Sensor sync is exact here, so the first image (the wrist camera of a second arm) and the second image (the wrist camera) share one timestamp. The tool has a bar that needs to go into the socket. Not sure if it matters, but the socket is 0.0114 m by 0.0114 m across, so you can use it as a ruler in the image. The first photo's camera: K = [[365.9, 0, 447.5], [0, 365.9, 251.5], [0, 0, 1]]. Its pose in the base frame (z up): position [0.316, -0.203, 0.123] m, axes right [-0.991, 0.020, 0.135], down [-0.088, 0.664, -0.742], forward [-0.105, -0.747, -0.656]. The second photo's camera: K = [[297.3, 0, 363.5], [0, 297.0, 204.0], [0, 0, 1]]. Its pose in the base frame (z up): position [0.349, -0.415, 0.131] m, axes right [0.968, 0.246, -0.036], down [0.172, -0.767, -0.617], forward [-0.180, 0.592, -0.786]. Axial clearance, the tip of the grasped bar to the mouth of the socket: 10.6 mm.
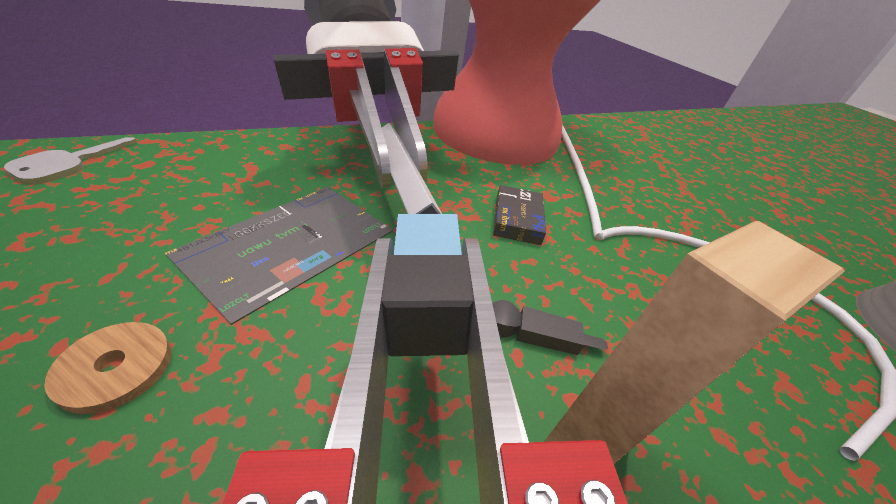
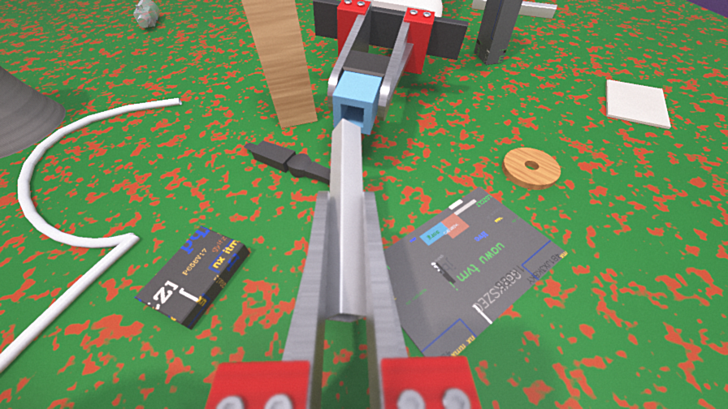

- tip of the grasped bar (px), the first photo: [427, 219]
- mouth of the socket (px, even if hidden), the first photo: [427, 237]
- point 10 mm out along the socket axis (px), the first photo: [427, 220]
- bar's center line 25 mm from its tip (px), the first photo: [412, 186]
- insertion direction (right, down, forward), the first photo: [0.04, 0.64, -0.76]
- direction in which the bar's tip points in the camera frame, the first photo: [0.30, 0.60, -0.74]
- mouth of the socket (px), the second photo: [352, 115]
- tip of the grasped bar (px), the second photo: [346, 130]
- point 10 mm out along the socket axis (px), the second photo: [346, 129]
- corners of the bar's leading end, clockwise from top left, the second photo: [342, 118], [361, 127], [349, 141], [331, 132]
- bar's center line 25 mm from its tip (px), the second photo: [346, 171]
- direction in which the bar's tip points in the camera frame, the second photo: [-0.03, -0.83, 0.55]
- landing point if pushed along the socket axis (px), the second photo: [352, 116]
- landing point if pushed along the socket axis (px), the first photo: [427, 237]

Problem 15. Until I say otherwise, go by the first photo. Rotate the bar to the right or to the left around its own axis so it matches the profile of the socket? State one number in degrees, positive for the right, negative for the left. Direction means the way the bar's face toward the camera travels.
+31.7

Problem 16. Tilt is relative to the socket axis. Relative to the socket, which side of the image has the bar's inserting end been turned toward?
Right

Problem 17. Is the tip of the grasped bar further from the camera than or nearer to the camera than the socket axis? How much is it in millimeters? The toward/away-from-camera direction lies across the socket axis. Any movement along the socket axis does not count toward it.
0.0 mm

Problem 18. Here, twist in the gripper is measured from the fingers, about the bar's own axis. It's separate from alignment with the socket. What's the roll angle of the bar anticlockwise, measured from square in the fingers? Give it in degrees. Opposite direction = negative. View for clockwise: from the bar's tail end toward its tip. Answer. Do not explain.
-31.8

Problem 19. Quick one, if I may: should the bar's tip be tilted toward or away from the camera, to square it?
Away
